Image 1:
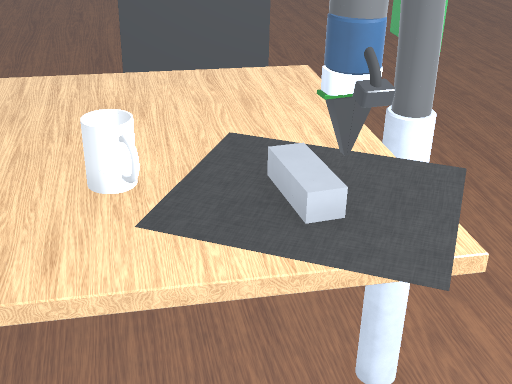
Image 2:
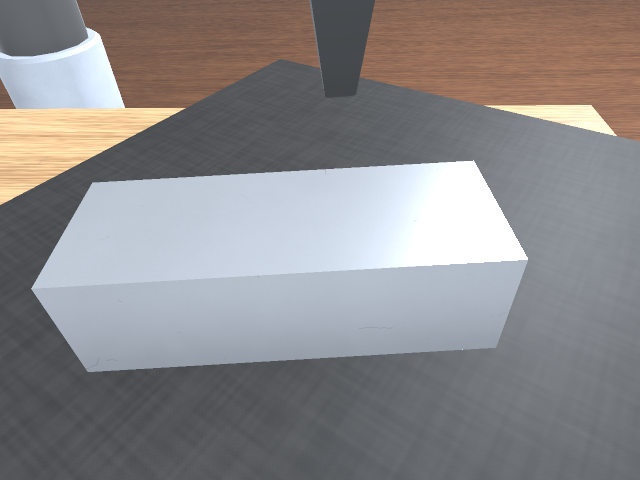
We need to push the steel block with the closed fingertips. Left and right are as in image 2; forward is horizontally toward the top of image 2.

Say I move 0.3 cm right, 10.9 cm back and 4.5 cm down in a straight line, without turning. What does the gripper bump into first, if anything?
The steel block
